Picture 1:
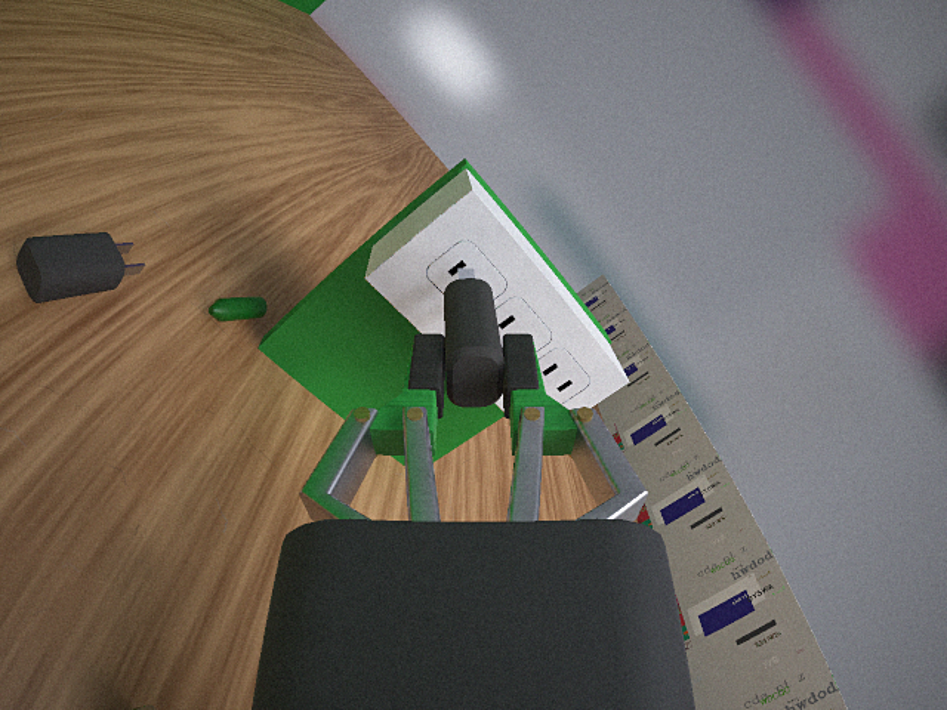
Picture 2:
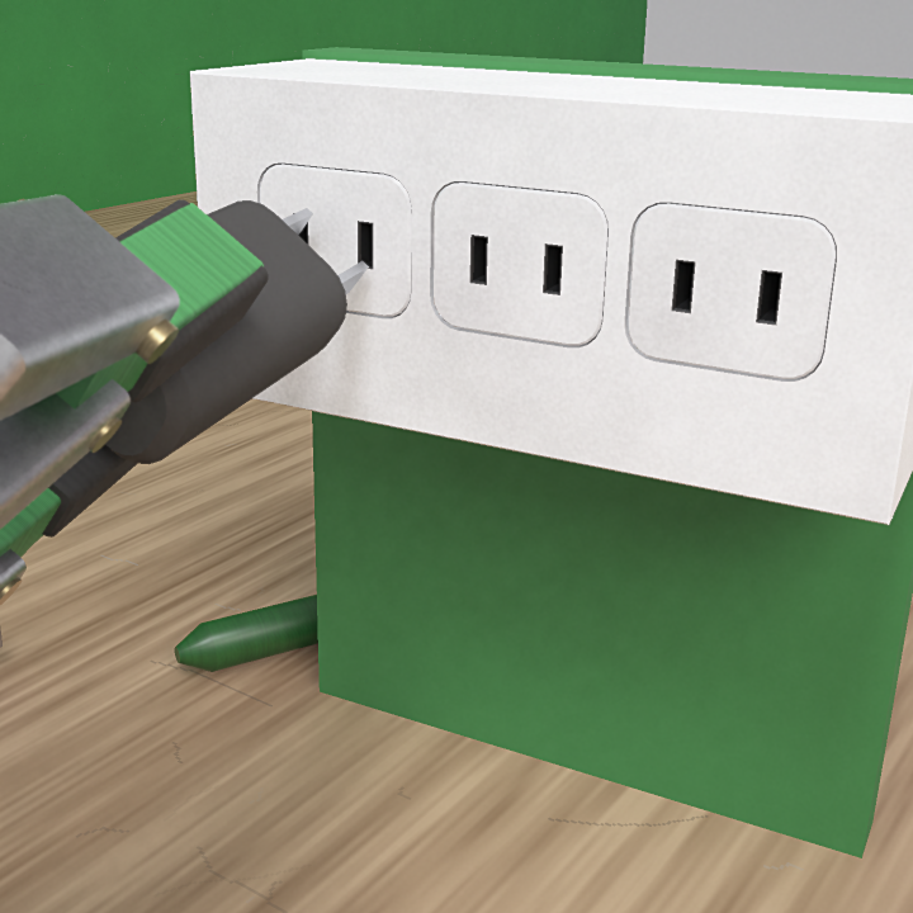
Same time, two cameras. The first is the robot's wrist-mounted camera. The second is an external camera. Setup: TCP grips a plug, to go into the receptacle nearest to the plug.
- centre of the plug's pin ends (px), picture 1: [465, 283]
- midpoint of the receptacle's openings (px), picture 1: [467, 279]
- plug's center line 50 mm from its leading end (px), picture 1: [473, 359]
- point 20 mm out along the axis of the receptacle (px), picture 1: [470, 301]
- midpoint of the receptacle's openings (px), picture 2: [332, 241]
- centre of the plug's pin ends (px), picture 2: [329, 249]
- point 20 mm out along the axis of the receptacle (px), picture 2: [263, 264]
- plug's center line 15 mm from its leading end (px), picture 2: [283, 275]
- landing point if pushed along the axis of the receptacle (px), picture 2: [335, 247]
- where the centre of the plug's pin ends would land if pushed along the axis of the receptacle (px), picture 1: [465, 281]
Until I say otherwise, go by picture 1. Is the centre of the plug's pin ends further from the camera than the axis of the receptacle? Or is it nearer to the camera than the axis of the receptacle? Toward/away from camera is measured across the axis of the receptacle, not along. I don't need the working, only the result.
further
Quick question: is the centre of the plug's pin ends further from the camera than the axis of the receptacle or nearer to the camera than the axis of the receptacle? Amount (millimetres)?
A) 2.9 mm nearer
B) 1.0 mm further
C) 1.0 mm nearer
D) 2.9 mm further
B
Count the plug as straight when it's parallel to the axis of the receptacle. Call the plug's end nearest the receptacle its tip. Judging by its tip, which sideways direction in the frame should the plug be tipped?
Left
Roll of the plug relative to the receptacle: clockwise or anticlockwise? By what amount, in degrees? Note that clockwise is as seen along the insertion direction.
clockwise, 39°
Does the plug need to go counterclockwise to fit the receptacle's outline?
Yes
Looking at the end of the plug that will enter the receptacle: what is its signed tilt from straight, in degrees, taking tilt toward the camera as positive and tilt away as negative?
5°
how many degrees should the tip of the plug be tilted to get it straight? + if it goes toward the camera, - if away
-5°
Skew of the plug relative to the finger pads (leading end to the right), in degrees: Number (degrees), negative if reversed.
-3
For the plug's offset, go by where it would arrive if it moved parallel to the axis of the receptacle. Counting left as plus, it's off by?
0.7 mm
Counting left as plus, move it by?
-0.7 mm
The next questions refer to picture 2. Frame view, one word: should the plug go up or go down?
up
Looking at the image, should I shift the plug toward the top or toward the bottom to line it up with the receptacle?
Shift it toward the top of the image.
